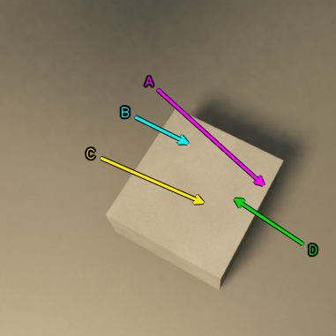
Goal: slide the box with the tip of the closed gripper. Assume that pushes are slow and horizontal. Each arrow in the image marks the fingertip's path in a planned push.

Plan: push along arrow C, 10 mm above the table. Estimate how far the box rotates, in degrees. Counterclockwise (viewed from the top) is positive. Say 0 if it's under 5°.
0
